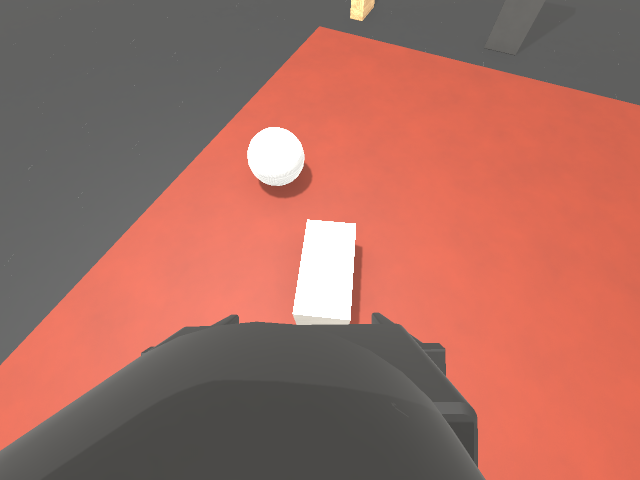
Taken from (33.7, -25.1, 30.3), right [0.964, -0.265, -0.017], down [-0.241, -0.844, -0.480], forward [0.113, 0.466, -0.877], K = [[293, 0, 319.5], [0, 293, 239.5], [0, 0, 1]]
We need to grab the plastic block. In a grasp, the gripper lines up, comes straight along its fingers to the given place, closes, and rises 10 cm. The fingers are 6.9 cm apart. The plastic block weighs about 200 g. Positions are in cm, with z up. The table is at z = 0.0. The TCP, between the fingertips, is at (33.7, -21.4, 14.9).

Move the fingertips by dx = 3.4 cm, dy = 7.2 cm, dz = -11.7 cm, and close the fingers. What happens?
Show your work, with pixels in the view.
Open fingertips: (293, 270) and (362, 269)
Their height above the table: 3.2 cm
Way in: clear.
The fingers overlap it by 1.7 cm from their tips.
Width at the pads: 5.2 cm
Once gripped, the pads press on it about 5° from head-on.
Weight: about 200 g
Center of mass: (326, 274)
The pads can hold that.
Answer: It's held firmly, and lifts cleanly.
